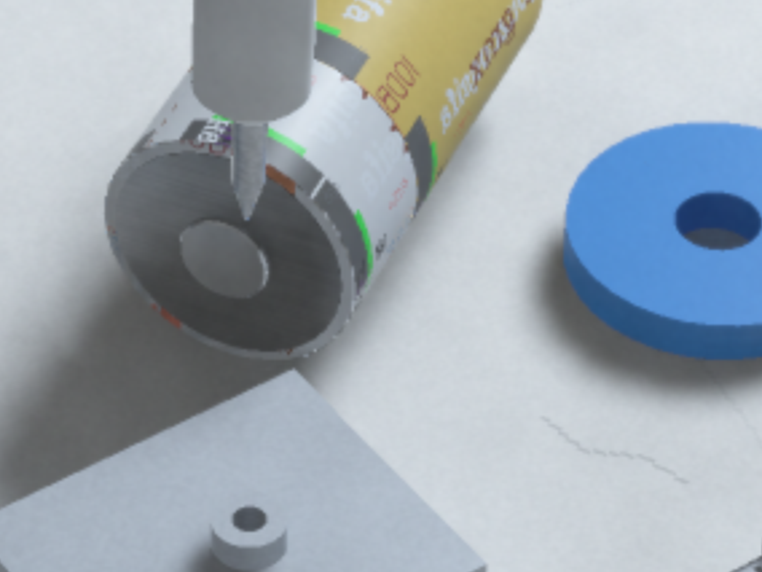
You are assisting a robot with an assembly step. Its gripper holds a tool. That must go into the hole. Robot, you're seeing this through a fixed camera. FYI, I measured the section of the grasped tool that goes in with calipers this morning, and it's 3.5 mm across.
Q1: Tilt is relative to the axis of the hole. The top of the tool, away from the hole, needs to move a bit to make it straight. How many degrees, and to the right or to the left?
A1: 2° to the left

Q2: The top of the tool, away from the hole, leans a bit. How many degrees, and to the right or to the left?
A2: 2° to the right

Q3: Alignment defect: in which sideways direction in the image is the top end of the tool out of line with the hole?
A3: Right
